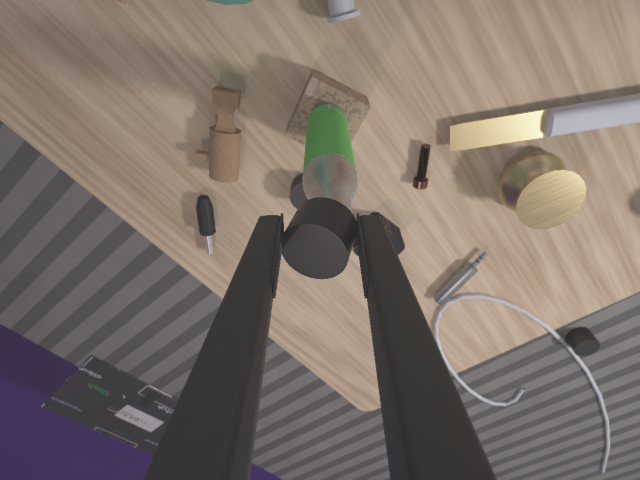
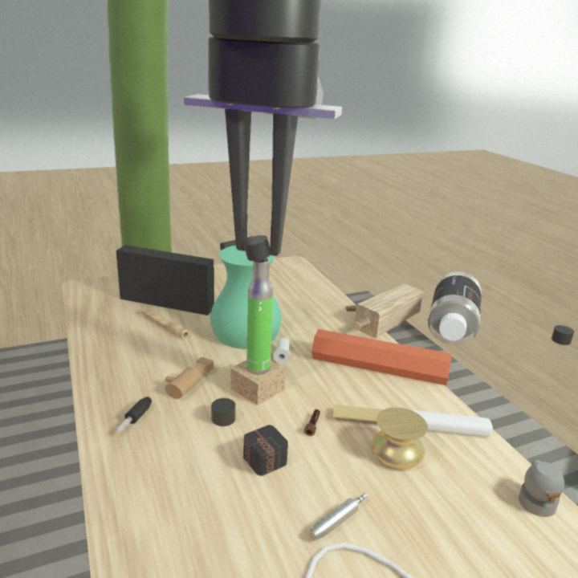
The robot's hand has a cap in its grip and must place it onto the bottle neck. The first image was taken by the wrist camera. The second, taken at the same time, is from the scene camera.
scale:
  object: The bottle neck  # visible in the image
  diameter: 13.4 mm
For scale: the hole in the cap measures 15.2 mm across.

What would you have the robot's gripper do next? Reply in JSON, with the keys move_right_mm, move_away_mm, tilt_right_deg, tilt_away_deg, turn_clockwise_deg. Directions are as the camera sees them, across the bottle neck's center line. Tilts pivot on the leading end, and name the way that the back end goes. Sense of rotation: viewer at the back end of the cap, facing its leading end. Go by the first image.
{"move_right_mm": 1.9, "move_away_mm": 0.5, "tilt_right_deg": 15, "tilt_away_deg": -4, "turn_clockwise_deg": 0}
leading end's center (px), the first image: (326, 224)
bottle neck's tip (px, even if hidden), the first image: (332, 221)
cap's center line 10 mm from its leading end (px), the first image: (317, 244)
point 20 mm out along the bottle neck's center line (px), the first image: (333, 258)
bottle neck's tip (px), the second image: (261, 259)
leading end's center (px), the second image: (259, 256)
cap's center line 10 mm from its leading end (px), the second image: (256, 244)
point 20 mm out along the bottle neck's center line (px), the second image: (262, 236)
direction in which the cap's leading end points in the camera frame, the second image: [0.23, 0.88, 0.42]
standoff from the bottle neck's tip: 2.8 mm
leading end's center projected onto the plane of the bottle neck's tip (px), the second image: (259, 259)
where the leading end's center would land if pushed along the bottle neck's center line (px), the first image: (325, 219)
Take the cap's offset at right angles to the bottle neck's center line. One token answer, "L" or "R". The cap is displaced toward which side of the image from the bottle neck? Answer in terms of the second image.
L
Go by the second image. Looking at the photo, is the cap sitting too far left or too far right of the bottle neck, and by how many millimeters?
Too far left, 1.7 mm
